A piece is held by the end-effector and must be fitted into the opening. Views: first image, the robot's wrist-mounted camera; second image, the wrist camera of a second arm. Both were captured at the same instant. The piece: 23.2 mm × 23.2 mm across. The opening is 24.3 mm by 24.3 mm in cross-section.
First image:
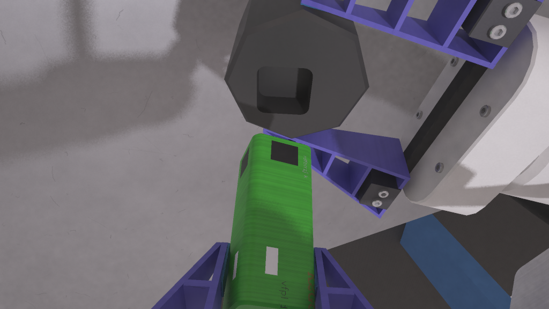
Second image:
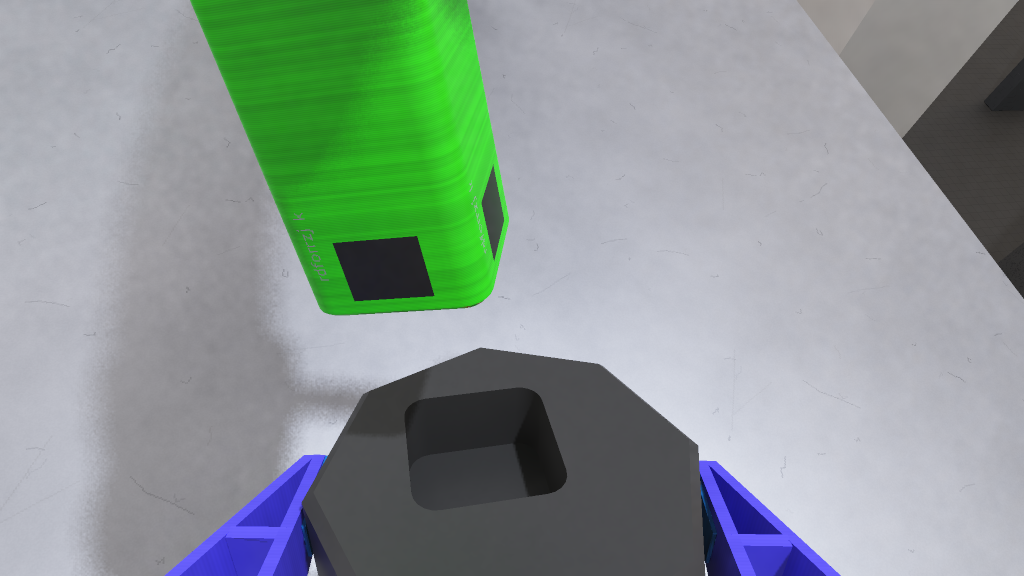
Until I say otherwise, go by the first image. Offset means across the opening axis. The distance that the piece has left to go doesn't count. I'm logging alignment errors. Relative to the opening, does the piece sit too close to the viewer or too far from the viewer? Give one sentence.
It sits too far from the viewer.

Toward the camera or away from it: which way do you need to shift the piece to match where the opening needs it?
Toward

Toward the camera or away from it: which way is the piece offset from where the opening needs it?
Away

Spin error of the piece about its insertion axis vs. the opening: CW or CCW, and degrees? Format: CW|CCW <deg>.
CW 18

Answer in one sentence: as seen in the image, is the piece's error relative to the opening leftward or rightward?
Its error is leftward.

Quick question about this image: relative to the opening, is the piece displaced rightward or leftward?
It's displaced leftward.

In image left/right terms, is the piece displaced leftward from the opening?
Yes

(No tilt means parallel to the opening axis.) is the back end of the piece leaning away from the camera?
yes

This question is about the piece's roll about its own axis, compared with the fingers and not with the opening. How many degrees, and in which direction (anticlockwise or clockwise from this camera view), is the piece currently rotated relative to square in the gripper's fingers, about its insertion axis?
18°, clockwise

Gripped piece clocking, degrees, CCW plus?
-18°
